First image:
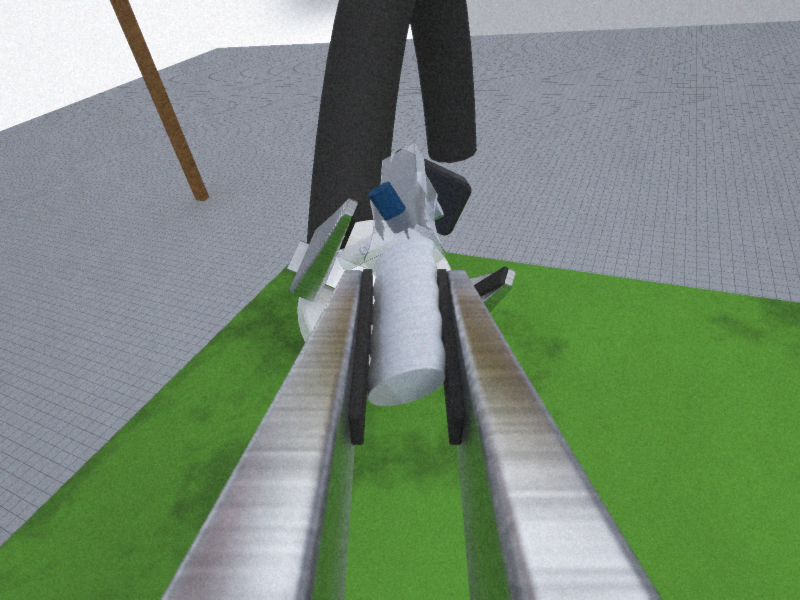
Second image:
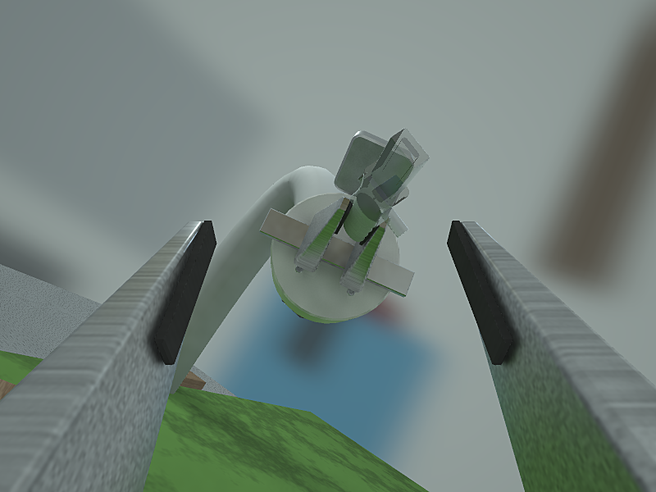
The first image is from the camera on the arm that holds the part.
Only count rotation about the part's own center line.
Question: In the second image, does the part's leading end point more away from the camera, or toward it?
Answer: toward
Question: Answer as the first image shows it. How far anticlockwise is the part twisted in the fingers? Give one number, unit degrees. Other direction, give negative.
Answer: +30
